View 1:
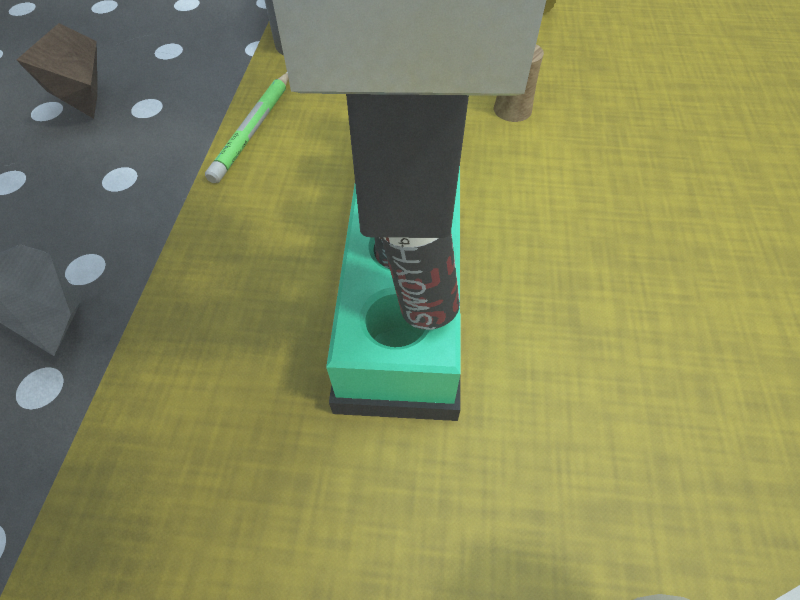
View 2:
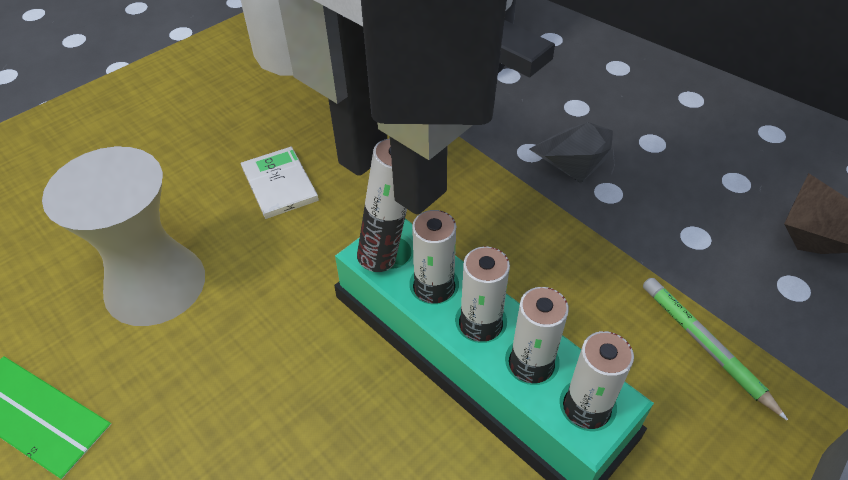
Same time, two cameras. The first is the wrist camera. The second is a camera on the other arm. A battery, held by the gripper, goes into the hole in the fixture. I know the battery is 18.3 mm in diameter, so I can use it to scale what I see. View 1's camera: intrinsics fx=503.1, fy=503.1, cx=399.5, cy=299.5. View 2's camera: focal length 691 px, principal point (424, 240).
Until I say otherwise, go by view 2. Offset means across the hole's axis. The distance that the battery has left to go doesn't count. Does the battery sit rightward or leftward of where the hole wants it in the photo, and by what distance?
Leftward, 7 mm
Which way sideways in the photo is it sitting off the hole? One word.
left
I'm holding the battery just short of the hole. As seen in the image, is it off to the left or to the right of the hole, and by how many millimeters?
To the left, 7 mm
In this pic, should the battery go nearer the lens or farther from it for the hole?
Farther
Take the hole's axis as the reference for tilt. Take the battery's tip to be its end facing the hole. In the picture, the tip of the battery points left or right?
left
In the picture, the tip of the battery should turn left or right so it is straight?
right
